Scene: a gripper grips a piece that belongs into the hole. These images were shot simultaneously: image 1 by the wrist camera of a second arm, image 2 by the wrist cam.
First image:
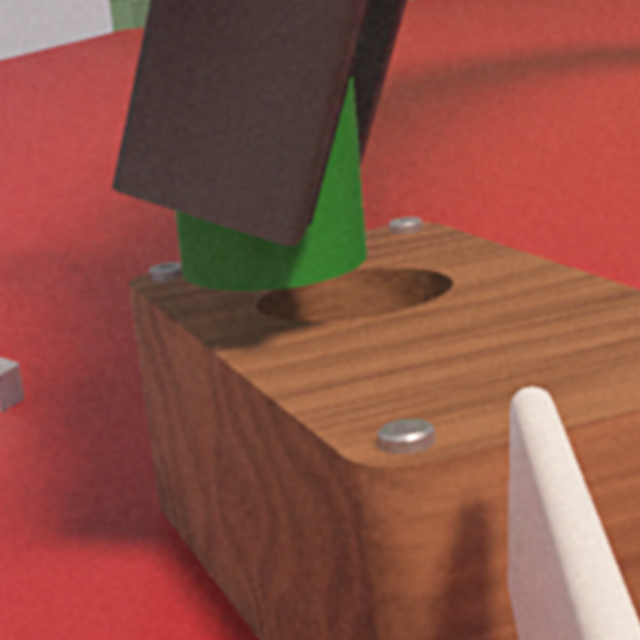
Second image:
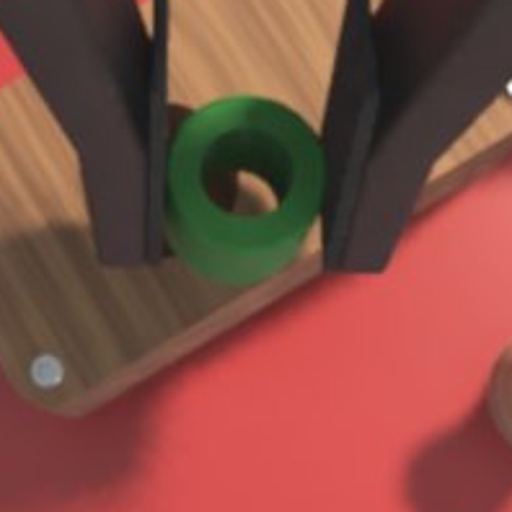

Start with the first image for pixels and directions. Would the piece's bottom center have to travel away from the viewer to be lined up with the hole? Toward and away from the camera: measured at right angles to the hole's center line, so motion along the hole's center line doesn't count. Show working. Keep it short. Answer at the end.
The first image: bottom at (274,262), hole at (354,292)
The second image: bottom at (235,211), hole at (158,179)
Let g be the gap along the axis, d the offset away from the first image's camera, and s the offset to the right in the first image
s ≈ -9.0 mm
In the first image it looks 4.5 mm out along the axis: 0.97 g + 0.24 d + 0.01 s = 4.5
In the second image it looks 10.2 mm across the axis (right is positive): -1.0 d - 0.04 s = 10.2
Solving: g = 7.2 mm, d = -9.8 mm
Final answer: Yes

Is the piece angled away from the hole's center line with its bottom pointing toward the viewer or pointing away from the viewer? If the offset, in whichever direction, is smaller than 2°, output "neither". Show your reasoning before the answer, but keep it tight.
Bottom at (274,262)
10 mm back along its center line: (266,178)
If it were straight, that would be at (264,178)
The difference has a component of 0.8 px toward the viewer
At about 1.37 px/mm, that's 0.8 / 1.37 = 0.6 mm
Its top leans asin(0.6 / 10) = 3° that way, so its bottom points away from the viewer
Final answer: Away

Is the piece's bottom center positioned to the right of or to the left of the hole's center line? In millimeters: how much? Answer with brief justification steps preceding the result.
Bottom at (274,262), hole at (354,292)
Gap along the axis ≈ 7.1 mm
Pushed straight in, it lands at (282,322)
Its miss has a component of 75.1 px to the left
Scale that way ≈ 8.35 px/mm
Offset = 75.1 / 8.35 = 9.0 mm
Final answer: Left, 9.0 mm
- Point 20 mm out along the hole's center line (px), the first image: (335,133)
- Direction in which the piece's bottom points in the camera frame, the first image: [0.08, 0.98, 0.20]
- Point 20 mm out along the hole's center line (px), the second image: (152,146)
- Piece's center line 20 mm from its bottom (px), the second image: (245,174)
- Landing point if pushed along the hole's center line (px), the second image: (235,221)

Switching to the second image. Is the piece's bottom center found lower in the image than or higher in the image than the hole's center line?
Lower

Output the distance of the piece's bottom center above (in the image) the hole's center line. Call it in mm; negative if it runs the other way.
-6.7
